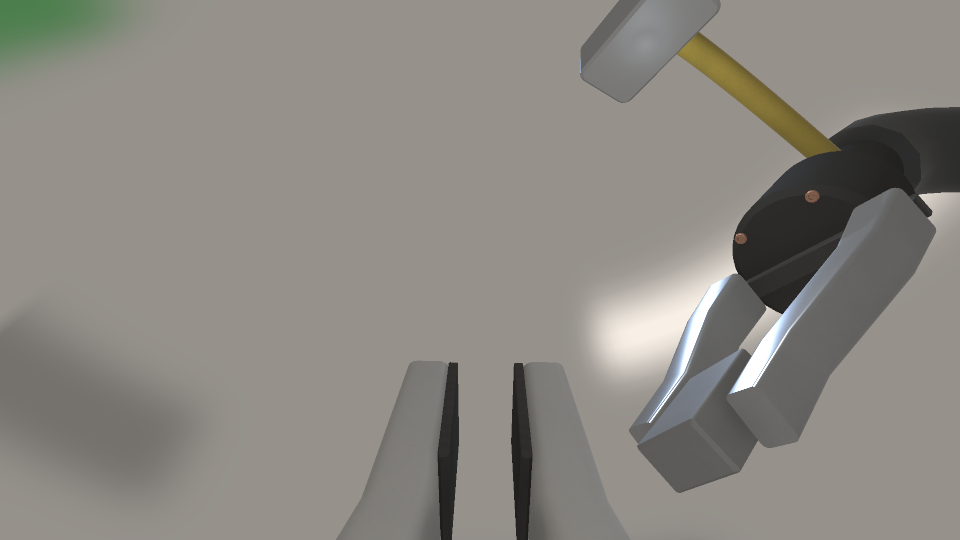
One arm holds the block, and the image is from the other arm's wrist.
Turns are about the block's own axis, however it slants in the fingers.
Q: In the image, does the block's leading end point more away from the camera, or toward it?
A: toward

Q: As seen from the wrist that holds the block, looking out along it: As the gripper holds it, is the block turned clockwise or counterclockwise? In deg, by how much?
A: 8 degrees clockwise
